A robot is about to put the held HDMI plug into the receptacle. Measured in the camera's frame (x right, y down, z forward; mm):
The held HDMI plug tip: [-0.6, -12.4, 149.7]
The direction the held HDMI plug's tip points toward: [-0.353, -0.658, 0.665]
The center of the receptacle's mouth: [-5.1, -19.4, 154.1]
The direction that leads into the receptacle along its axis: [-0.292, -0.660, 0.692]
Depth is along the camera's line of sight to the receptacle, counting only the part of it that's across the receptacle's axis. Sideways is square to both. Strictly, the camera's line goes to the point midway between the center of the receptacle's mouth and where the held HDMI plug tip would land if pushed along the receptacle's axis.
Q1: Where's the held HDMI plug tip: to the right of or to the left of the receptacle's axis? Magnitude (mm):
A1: 1.2 mm right
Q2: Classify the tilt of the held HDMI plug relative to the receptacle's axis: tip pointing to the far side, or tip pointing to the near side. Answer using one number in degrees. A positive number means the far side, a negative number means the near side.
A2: -2.2
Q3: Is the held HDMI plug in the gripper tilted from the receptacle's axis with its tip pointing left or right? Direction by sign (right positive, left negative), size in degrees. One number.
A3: -3.1
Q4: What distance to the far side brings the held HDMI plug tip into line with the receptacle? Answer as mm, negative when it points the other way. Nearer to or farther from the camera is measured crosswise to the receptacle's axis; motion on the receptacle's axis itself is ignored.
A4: -2.6
